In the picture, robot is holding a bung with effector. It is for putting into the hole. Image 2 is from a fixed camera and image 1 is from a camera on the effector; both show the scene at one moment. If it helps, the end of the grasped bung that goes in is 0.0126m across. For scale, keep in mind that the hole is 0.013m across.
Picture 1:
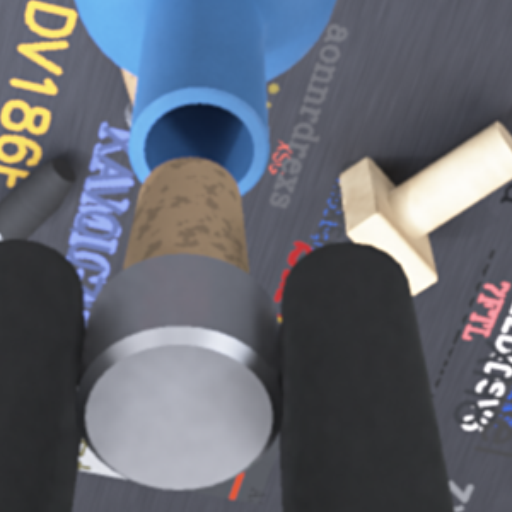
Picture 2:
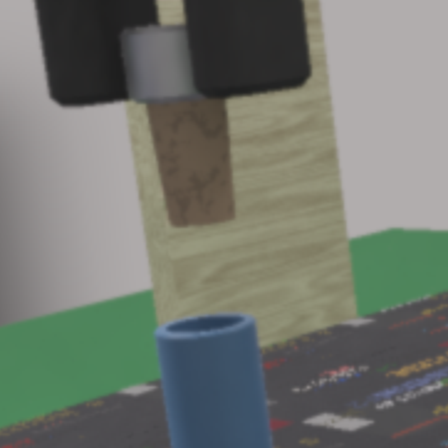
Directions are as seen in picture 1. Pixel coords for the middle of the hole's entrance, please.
x=199, y=150
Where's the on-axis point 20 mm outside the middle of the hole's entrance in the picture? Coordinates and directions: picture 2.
x=188, y=204
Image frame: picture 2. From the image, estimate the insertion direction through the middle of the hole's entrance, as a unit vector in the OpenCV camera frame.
[0.09, 0.97, 0.24]
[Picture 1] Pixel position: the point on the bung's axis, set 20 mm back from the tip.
x=183, y=324
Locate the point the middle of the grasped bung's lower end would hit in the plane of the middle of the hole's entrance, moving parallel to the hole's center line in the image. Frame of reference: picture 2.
x=216, y=318
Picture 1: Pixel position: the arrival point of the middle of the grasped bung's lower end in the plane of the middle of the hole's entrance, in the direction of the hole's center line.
x=193, y=120
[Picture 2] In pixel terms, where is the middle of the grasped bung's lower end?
x=203, y=221
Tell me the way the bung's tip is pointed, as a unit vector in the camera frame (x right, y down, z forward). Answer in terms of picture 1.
[-0.03, -0.40, 0.92]
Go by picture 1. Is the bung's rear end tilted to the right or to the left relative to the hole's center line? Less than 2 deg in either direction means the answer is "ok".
ok
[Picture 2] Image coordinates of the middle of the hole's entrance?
x=205, y=323
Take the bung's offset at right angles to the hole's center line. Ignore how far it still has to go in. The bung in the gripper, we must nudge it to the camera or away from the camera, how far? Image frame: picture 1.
Away from the camera, 4.1 mm.
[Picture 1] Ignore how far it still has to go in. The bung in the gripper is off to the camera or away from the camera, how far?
To the camera, 4.1 mm.
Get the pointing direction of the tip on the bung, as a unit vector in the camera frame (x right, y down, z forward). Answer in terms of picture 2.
[0.09, 0.97, 0.24]
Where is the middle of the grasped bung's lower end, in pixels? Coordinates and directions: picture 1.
x=189, y=201
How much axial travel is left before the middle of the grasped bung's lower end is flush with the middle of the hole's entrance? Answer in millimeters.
16.5 mm
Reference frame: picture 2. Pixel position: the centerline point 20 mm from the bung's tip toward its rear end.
x=185, y=100
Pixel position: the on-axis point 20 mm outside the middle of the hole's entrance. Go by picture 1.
x=195, y=253
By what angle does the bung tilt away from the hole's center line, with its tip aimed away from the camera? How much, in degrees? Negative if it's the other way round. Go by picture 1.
0
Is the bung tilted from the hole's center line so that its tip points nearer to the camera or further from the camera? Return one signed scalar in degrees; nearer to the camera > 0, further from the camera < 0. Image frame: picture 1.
0
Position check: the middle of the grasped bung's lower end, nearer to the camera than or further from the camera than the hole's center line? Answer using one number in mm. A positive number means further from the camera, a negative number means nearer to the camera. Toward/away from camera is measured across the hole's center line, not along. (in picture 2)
+3.7
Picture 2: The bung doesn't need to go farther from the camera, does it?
No, it doesn't.
